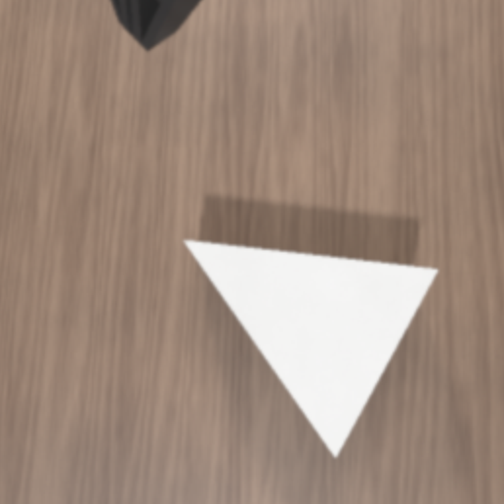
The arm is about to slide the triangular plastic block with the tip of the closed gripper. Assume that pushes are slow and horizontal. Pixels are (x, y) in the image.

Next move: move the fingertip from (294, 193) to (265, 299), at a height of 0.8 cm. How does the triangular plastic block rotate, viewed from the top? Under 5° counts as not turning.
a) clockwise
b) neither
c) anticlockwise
c
